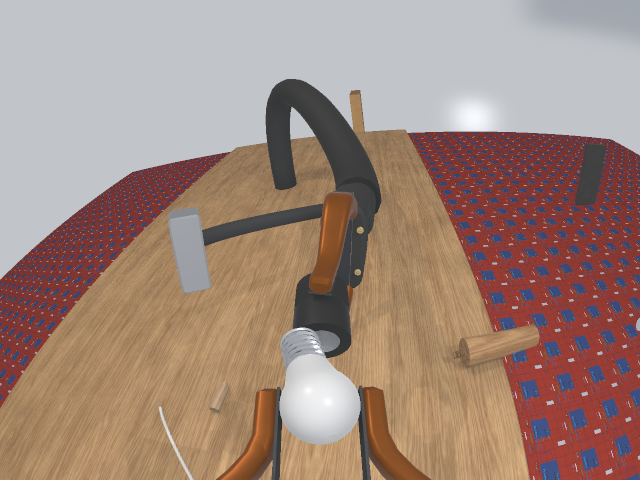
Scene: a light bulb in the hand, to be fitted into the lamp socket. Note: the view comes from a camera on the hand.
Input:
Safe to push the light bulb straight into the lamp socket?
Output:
Not yet. Tilt the light bulb's rear end 15° to the left and 11° away from the viewer, pivoting on its leading end. Move the light bulb 10 mm to the right and 13 mm away from the viewer. Then guide it straight in.

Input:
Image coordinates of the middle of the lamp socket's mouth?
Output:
(321, 342)

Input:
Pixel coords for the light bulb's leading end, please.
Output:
(299, 341)

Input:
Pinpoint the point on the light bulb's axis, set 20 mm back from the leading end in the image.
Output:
(309, 375)

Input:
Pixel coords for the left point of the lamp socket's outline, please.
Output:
(303, 341)

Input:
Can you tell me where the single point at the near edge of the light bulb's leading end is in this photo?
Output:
(298, 328)

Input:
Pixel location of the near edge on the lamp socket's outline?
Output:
(322, 330)

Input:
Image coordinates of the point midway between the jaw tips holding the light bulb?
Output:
(319, 393)

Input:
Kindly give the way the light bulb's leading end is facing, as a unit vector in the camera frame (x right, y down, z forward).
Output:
[-0.25, -0.39, 0.88]

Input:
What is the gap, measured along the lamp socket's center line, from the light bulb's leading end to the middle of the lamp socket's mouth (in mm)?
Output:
10

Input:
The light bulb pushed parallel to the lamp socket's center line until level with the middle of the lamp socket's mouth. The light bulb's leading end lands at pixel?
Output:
(300, 323)

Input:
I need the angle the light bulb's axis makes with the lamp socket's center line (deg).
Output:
19

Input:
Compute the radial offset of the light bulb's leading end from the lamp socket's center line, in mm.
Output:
17
